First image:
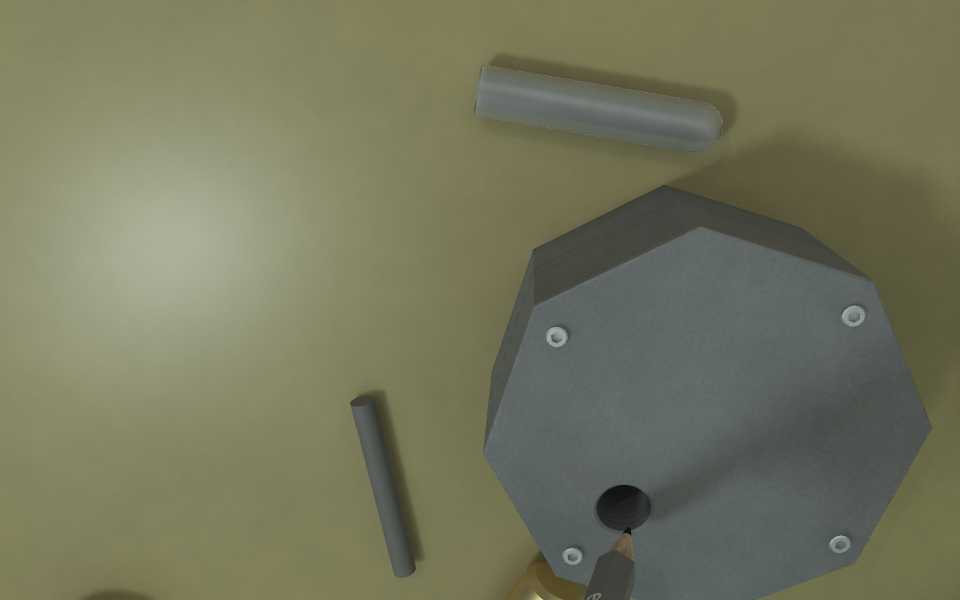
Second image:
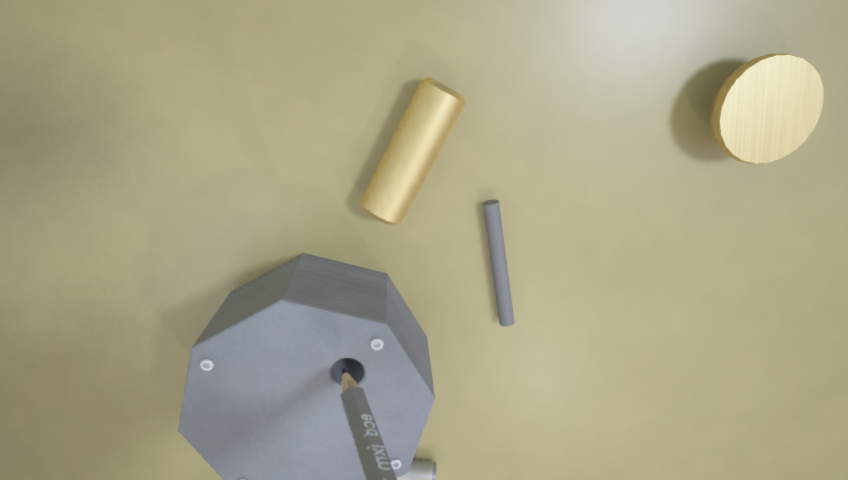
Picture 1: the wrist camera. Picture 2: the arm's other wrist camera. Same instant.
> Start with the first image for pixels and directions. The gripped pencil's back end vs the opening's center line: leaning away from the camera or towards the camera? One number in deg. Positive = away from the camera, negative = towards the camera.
-6
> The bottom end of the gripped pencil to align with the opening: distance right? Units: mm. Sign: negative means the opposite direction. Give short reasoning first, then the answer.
Leading end at (628, 528), opening at (624, 509)
Gap along the axis ≈ 2.4 mm
Pushed straight in, it lands at (627, 522)
Its miss has a component of 1.1 px right
Scale that way ≈ 4.36 px/mm
Offset = 1.1 / 4.36 = 0.3 mm
Answer: -0.3
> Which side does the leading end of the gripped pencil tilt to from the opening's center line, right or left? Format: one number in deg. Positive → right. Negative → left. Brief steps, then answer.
Leading end at (628, 528)
20 mm back along its center line: (612, 581)
If it were straight, that would be at (640, 588)
The difference has a component of 26.2 px left
At about 4.9 px/mm, that's 26.2 / 4.9 = 5.3 mm
Its back end leans asin(5.3 / 20) = 15° that way, so its leading end points right
Answer: 15
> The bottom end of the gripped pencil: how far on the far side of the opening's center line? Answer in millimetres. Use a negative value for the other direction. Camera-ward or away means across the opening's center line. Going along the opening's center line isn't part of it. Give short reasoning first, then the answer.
The first image: leading end at (628, 528), opening at (624, 509)
The second image: leading end at (343, 369), opening at (347, 373)
Let g be the gap along the axis, d the offset away from the first image's camera, and s the offset to the right in the first image
s ≈ 0.3 mm
In the first image it looks 4.3 mm out along the axis: 0.57 g + 0.82 d = 4.3
In the second image it looks -1.1 mm out along the axis: 0.58 g - 0.75 d + 0.31 s = -1.1
Solving: g = 2.5 mm, d = 3.5 mm
Answer: 3.5
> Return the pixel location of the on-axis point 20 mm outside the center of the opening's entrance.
(635, 566)
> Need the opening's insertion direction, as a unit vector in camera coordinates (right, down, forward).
[0.06, -0.33, 0.94]
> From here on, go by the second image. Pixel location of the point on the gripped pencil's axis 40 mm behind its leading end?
(370, 450)
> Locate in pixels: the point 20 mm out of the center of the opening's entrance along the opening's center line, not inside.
(342, 409)
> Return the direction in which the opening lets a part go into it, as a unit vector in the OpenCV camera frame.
[-0.06, -0.34, 0.94]
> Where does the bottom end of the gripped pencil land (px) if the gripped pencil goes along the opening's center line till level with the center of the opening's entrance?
(344, 365)
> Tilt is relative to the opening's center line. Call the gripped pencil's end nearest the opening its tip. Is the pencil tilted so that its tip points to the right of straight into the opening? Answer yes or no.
no
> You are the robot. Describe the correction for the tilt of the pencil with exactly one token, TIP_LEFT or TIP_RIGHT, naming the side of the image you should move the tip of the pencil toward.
TIP_RIGHT
